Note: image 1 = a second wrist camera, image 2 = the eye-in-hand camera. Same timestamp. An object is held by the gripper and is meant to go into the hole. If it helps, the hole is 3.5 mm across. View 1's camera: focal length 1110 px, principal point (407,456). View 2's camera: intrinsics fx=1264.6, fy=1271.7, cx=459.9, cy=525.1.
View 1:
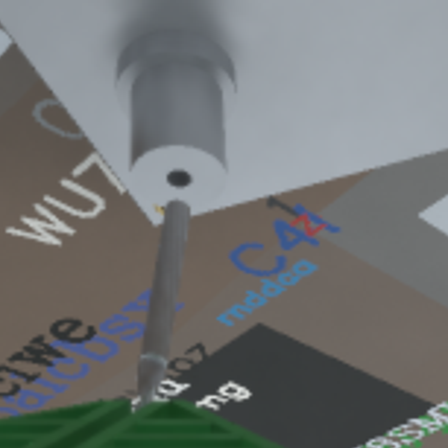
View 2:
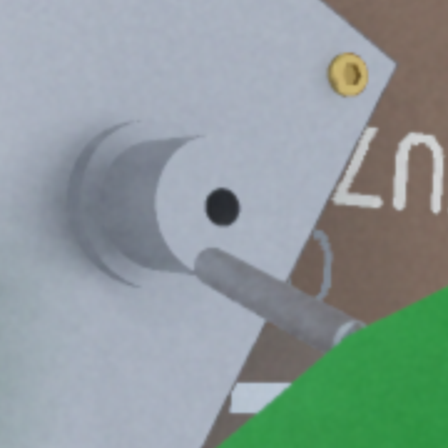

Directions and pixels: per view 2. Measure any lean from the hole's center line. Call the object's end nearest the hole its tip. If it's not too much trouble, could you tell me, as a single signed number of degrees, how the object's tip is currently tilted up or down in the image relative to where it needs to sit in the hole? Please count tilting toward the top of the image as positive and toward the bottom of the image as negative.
+10°
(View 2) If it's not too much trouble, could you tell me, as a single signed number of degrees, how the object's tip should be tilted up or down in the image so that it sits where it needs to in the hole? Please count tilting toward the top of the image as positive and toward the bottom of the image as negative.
-10°
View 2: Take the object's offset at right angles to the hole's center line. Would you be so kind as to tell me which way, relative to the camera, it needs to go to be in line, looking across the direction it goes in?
Away from the camera
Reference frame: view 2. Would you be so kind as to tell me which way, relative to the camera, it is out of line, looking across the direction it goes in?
Toward the camera
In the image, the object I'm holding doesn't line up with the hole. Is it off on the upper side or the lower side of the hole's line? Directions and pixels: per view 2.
lower
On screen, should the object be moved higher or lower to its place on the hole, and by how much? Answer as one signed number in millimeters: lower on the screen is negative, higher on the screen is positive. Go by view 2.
+5.1 mm
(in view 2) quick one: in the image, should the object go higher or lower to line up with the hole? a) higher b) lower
a
